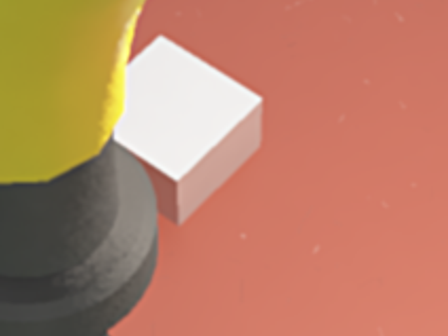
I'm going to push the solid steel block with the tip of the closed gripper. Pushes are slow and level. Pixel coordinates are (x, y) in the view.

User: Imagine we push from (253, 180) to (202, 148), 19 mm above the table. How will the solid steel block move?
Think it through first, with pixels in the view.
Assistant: In the view, it goes mostly left.
The center of mass is at (169, 129).
The push's line passes through the center of mass.
Pushing left, through the center of mass, slides it with almost no turn.
Answer: It slides along with almost no turn.
